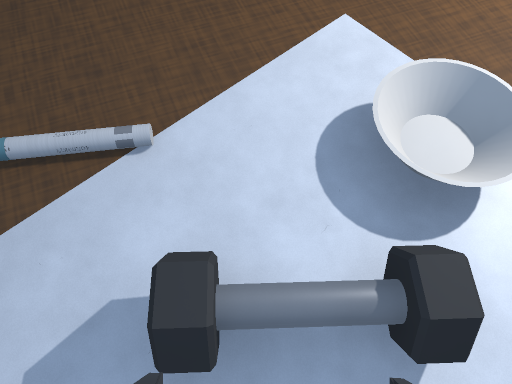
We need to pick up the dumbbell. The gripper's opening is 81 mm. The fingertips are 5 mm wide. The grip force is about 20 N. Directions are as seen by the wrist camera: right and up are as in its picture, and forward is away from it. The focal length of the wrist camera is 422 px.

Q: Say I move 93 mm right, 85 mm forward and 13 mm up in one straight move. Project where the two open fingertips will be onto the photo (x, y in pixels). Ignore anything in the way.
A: (363, 287) and (507, 291)

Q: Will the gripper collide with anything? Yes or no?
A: Yes

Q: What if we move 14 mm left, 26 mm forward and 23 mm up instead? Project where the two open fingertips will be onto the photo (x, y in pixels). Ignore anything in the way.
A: (143, 296) and (337, 300)

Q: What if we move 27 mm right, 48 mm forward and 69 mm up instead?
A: (243, 186) and (414, 191)

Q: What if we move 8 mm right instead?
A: (184, 378) and (410, 383)

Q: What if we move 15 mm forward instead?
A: (171, 361) and (376, 365)

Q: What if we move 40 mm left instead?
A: (50, 378) and (276, 383)

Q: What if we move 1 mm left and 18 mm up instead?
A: (159, 328) and (385, 333)
